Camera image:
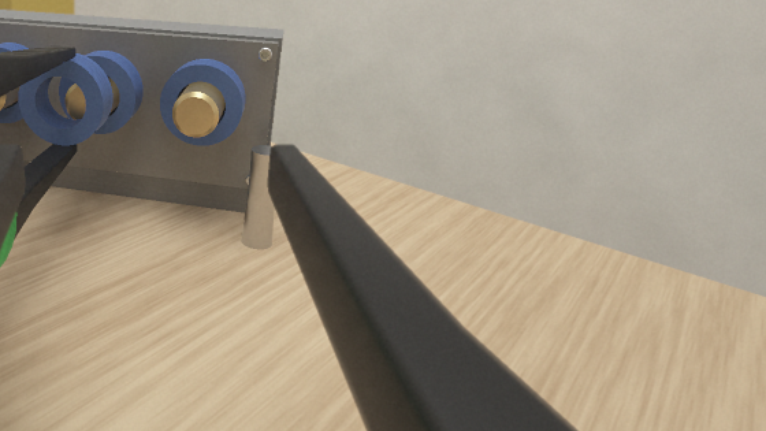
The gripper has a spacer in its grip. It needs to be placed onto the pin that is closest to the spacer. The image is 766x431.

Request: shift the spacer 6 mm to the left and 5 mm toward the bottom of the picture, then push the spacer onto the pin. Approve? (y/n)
No. That move goes the wrong way. Shift the spacer 6 mm to the right and 5 mm toward the bottom of the picture. Then guide it straight on.
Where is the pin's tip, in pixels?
[85, 104]
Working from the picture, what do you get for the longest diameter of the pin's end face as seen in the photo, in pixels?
38 px
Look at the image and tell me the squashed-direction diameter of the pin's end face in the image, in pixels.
34 px
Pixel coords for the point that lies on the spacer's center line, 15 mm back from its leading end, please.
[60, 102]
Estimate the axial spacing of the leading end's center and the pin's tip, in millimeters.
0 mm
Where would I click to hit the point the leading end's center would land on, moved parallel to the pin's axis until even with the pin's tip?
[72, 94]
